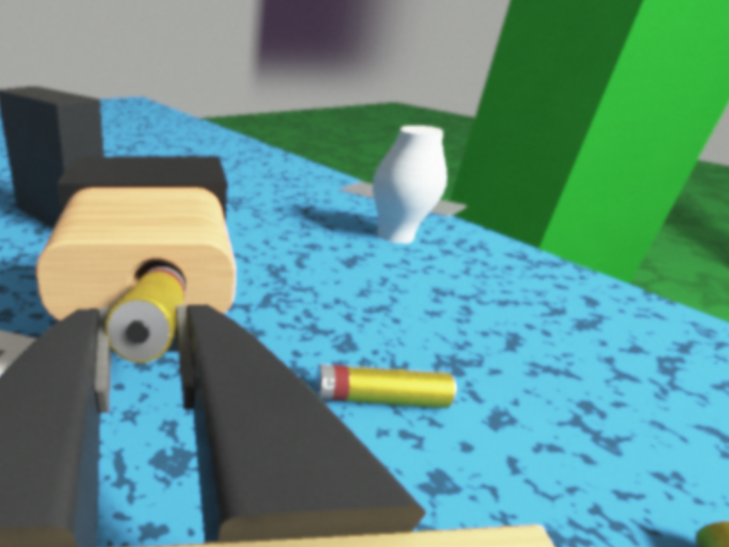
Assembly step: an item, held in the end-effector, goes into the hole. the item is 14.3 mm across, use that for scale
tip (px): [162, 290]
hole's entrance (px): [156, 285]
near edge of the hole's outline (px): [157, 262]
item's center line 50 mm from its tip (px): [138, 331]
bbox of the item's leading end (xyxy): [139, 267, 185, 313]
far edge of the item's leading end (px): [160, 313]
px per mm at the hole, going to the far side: 2.9
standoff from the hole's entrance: 3 mm
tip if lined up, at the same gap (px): [156, 290]
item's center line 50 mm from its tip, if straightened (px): [158, 396]
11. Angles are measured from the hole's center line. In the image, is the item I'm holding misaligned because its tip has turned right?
Yes
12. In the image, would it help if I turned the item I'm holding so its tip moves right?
No
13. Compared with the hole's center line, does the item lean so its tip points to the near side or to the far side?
far side
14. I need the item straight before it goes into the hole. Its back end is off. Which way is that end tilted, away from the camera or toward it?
Toward the camera.
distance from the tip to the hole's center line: 2 mm
